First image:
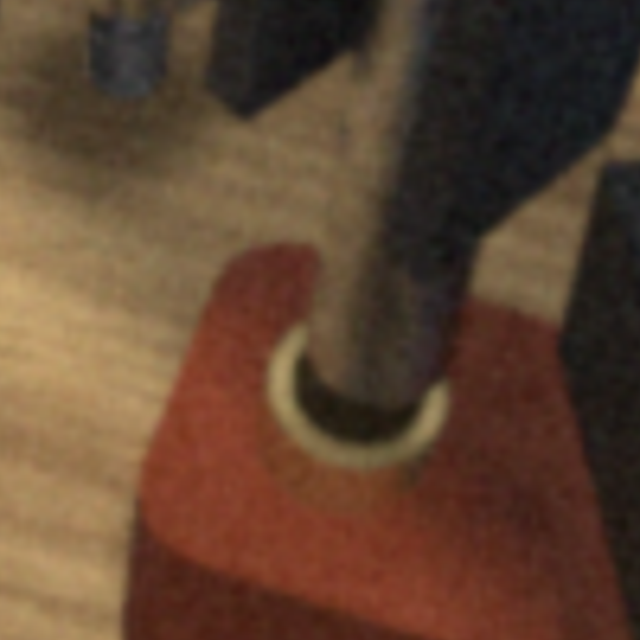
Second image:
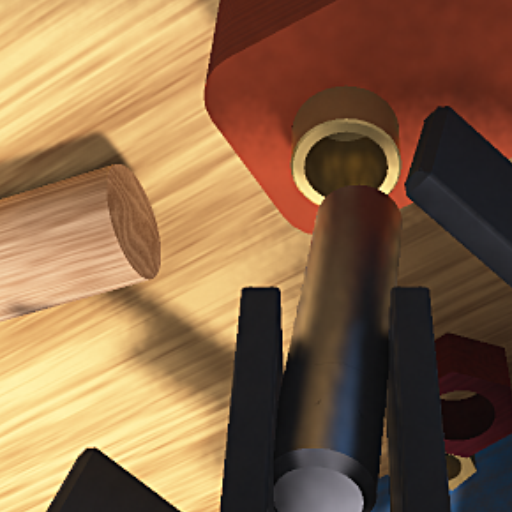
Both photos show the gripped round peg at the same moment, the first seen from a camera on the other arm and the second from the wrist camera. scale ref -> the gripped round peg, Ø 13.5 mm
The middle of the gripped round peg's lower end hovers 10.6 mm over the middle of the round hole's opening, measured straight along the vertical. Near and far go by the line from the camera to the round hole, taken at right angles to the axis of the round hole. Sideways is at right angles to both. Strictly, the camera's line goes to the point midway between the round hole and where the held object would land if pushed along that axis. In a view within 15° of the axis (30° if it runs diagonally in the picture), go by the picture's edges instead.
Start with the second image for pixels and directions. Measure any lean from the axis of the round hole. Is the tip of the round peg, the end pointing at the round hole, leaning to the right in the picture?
Yes
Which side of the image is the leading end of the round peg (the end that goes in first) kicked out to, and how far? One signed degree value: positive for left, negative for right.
-6°
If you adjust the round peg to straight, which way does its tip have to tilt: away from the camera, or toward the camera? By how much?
Toward the camera, 4 degrees
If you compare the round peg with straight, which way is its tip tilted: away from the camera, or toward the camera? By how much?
Away from the camera, 4 degrees
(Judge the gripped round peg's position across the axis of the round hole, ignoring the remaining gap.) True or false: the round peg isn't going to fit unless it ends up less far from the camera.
True
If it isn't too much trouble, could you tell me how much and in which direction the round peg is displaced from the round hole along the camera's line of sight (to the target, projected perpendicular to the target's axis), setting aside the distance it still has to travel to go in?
2 mm away from the camera
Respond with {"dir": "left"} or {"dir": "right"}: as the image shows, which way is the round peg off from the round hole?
{"dir": "right"}
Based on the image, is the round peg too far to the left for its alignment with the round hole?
No
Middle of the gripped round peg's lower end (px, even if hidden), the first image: (376,355)
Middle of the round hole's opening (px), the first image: (359,385)
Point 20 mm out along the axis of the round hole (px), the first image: (394,271)
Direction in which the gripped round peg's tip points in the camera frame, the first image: [0.00, 0.70, 0.71]
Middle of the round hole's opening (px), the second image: (346,167)
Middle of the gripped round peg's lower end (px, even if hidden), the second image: (360,216)
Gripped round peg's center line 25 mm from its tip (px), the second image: (345,313)
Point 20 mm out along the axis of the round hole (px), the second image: (347,242)
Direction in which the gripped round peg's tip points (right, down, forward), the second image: [0.10, -0.57, 0.81]
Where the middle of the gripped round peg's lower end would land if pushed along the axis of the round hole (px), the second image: (358,178)
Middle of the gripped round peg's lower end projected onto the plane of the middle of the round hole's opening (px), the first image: (358,412)
